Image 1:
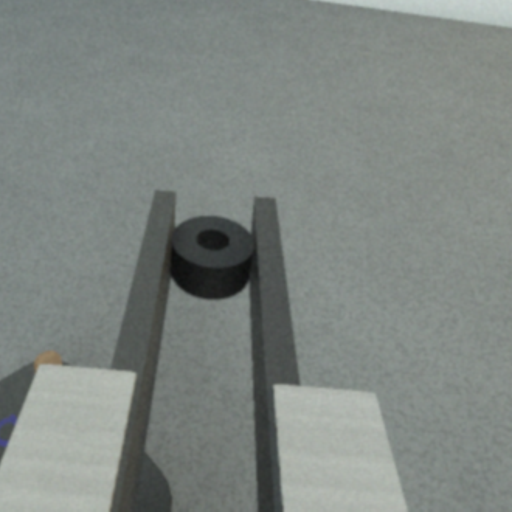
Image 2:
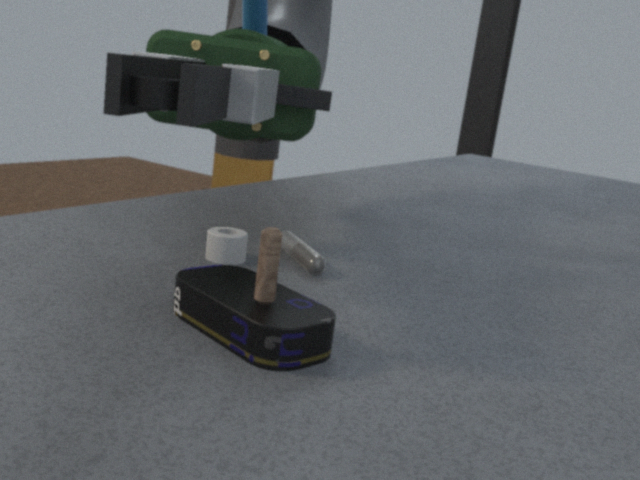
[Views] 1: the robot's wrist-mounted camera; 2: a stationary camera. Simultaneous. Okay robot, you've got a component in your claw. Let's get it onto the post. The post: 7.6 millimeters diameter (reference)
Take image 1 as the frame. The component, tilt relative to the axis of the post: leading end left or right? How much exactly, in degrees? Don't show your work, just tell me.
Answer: left, 1 degree
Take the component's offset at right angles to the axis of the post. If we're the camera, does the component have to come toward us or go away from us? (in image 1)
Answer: away from us
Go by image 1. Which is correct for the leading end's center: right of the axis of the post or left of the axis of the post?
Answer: right
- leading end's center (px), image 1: (209, 272)
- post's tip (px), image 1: (47, 357)
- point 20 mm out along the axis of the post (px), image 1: (40, 305)
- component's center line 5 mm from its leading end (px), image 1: (211, 256)
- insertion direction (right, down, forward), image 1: [-0.04, 0.89, 0.45]
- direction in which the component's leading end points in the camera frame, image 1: [-0.06, 0.89, 0.45]
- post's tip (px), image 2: (272, 228)
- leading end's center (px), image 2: (158, 107)
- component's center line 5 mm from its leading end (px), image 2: (159, 93)
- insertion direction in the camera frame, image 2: [-0.13, 0.96, 0.24]
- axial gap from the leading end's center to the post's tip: 36.6 mm
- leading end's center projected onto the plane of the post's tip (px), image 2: (151, 210)
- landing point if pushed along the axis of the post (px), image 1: (202, 373)
